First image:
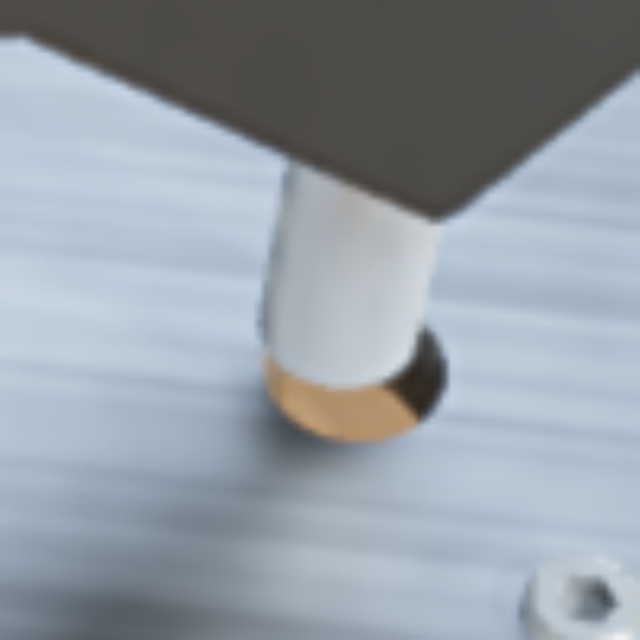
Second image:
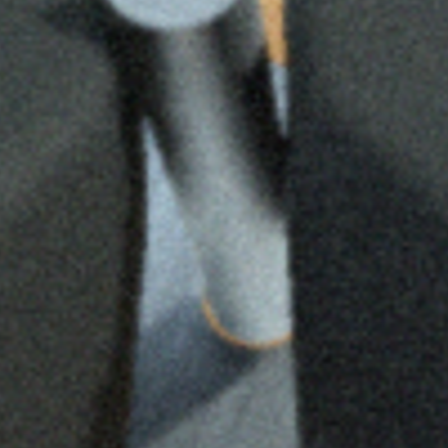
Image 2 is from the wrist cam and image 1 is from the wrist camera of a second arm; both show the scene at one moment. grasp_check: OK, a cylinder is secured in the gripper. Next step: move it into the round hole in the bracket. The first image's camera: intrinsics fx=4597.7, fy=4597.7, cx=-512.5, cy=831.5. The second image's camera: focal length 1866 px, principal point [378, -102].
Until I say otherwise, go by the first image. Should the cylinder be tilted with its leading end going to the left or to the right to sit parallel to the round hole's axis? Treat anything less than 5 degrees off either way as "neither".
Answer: neither
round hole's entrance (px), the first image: [353, 365]
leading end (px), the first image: [336, 327]
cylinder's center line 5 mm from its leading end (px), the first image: [355, 233]
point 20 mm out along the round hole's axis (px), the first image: [452, 0]
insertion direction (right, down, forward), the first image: [-0.01, 0.53, 0.85]
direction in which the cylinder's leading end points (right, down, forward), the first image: [0.02, 0.59, 0.81]
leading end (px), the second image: [258, 293]
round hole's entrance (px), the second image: [259, 288]
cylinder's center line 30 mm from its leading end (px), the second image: [206, 83]
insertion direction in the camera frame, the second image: [-0.06, 0.49, 0.87]
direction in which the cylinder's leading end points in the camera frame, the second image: [0.02, 0.49, 0.87]
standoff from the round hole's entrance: 2.6 mm
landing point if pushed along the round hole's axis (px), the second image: [258, 306]
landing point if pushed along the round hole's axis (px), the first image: [325, 370]
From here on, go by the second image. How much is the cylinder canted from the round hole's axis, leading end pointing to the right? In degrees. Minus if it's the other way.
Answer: 4
